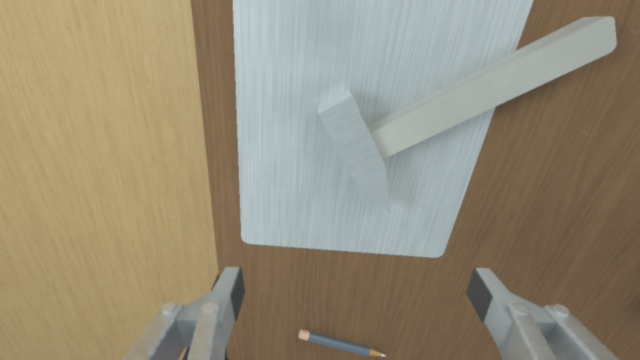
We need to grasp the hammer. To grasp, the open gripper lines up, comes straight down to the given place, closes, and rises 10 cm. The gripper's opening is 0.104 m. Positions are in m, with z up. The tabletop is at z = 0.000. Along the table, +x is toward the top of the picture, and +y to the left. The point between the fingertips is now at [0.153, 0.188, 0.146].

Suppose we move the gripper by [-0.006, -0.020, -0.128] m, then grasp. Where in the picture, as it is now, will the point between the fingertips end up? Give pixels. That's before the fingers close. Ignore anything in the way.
[364, 171]

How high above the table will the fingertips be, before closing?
0.018 m

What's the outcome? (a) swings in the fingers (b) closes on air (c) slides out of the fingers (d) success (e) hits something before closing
d

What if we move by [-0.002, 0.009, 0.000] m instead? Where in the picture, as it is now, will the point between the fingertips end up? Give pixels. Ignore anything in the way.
[337, 282]

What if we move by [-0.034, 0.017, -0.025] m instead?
[320, 290]

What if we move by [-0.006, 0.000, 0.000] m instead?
[355, 289]

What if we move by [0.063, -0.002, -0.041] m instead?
[358, 121]
